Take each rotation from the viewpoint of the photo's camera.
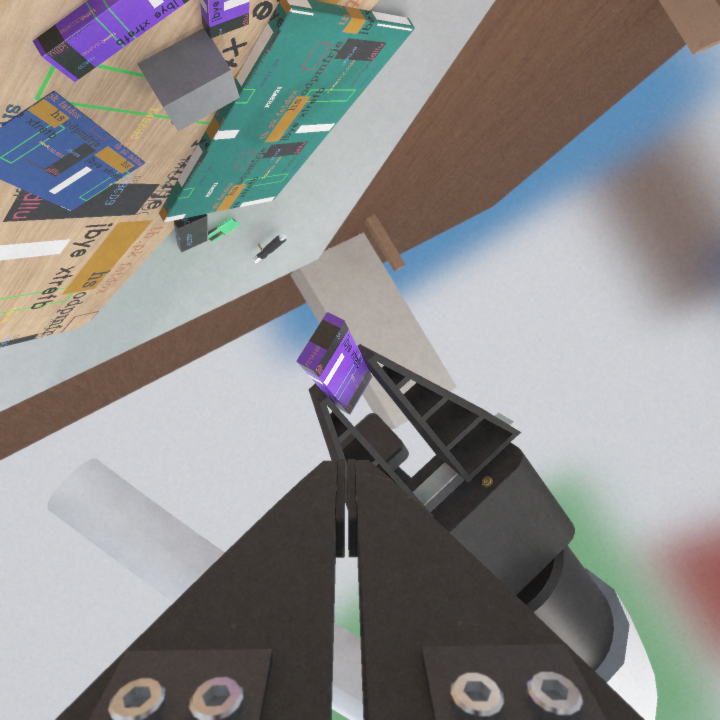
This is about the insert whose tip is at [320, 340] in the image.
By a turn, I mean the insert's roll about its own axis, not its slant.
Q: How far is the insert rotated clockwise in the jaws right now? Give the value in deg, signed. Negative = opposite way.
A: -18

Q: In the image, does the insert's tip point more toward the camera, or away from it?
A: Toward

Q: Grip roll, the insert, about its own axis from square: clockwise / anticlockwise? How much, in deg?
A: 18 degrees anticlockwise
